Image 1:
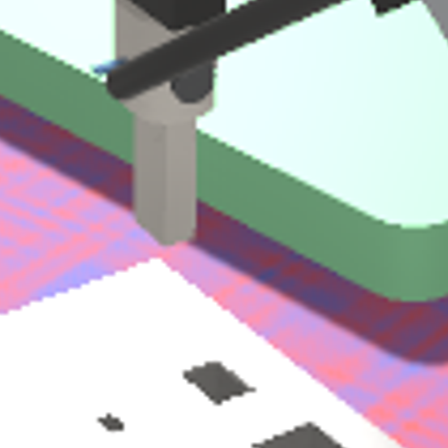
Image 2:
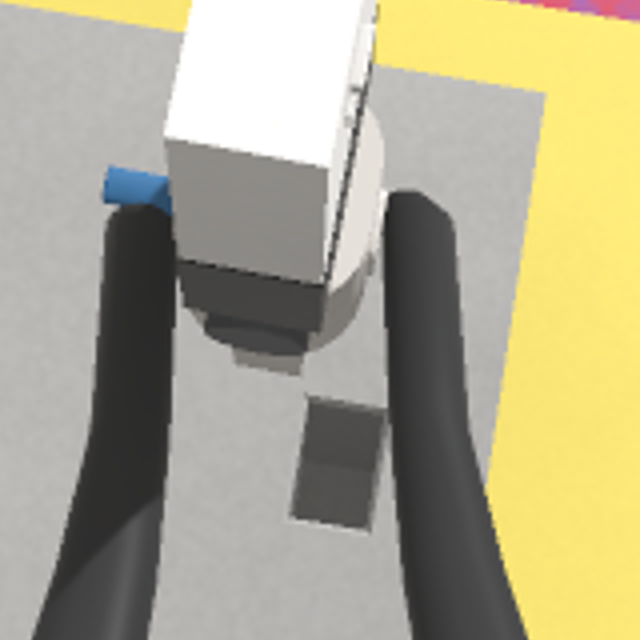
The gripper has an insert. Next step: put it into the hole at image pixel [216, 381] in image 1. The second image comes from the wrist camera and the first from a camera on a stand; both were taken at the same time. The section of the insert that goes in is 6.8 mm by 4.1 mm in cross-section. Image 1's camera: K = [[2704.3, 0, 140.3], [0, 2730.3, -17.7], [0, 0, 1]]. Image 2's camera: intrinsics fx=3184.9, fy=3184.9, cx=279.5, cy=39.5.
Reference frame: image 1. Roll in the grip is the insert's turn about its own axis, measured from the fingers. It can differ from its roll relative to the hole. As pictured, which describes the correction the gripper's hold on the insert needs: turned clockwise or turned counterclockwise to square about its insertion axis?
It needs to be turned counterclockwise.
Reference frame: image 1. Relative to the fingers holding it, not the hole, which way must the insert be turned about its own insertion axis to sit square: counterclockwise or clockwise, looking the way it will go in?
Counterclockwise
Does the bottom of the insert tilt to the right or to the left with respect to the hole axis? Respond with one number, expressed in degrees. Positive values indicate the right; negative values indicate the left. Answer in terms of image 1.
-1.3
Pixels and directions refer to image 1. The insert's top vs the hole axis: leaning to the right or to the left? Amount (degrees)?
right, 1.3°
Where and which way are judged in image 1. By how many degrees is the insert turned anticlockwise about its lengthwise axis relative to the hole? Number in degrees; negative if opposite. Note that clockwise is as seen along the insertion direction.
-1.2
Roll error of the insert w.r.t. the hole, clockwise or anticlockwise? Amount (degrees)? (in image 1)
clockwise, 1.2°
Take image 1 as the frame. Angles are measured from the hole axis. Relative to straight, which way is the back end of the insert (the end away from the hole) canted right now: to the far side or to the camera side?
Camera side
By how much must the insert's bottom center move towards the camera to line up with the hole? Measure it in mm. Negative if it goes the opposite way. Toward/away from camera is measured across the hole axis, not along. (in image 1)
0.4
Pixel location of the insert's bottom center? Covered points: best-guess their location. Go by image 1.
(164, 230)
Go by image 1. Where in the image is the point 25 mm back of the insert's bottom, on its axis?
(164, 41)
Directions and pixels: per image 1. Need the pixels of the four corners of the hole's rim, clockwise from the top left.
(181, 373), (215, 360), (252, 389), (217, 403)
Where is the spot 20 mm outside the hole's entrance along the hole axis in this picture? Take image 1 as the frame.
(214, 236)
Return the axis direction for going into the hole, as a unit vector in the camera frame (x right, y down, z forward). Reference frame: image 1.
[0.03, 0.91, 0.42]
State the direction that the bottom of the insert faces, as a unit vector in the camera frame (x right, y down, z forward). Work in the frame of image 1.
[0.00, 0.89, 0.46]
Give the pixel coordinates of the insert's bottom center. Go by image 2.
(279, 316)
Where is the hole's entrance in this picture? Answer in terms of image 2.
(337, 464)
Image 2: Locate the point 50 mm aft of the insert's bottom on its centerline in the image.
(278, 71)
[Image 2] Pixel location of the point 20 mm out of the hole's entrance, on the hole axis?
(346, 390)
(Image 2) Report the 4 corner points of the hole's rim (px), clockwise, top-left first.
(308, 400), (385, 413), (365, 529), (288, 516)
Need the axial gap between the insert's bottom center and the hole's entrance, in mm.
20.8 mm
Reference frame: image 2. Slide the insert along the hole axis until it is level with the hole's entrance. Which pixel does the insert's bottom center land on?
(275, 399)
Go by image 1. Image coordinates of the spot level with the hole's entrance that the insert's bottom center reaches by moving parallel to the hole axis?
(168, 380)
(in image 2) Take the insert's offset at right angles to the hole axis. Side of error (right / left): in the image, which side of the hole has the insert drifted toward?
Left
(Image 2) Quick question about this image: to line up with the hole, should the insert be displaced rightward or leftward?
It should be displaced rightward.
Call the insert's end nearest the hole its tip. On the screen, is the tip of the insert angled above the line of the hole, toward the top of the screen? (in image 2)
Yes
